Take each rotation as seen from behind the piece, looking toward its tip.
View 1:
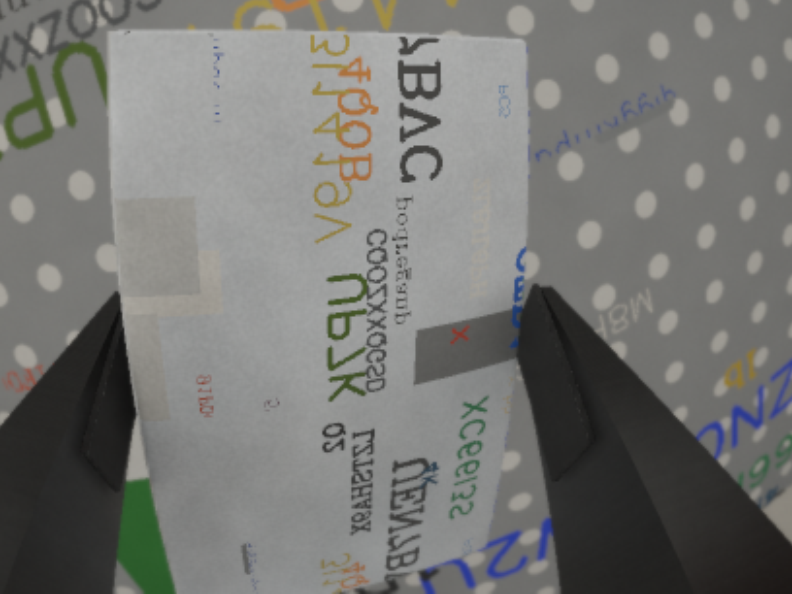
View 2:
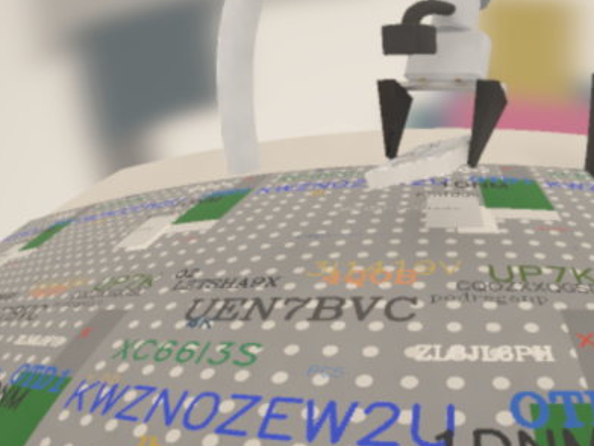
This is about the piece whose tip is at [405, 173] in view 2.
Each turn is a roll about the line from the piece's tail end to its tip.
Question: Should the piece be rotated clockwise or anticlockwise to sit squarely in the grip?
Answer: anticlockwise
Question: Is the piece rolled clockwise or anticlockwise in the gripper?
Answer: clockwise
